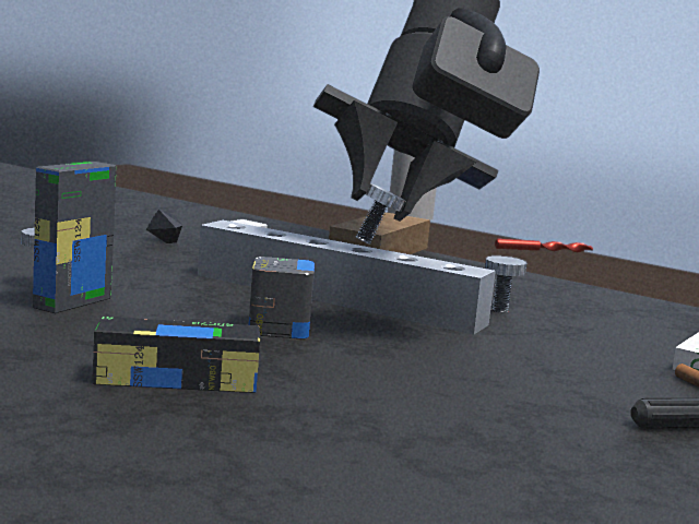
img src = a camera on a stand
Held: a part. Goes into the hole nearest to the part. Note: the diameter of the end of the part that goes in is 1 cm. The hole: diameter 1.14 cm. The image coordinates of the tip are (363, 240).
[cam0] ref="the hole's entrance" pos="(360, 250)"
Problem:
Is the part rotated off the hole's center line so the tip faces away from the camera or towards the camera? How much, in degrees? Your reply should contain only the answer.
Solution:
5° towards
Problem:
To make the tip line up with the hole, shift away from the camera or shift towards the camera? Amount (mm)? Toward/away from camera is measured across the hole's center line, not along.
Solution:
Unclear from this view: probably between 1.0 mm towards and 12.0 mm away. I'd look again from closer, or from another side.
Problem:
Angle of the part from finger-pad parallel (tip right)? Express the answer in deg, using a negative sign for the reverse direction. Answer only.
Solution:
0
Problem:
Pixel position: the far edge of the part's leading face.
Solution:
(362, 239)
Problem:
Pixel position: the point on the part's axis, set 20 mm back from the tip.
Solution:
(378, 208)
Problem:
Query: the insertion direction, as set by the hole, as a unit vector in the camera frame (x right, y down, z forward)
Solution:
[-0.09, 0.97, 0.21]
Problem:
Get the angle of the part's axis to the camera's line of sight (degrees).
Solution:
85
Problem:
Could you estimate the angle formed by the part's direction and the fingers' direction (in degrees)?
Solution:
27
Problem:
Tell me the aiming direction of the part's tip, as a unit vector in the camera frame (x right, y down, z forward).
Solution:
[-0.44, 0.89, 0.12]
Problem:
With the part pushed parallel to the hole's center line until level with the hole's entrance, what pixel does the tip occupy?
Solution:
(361, 252)
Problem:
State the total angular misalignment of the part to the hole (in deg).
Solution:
22
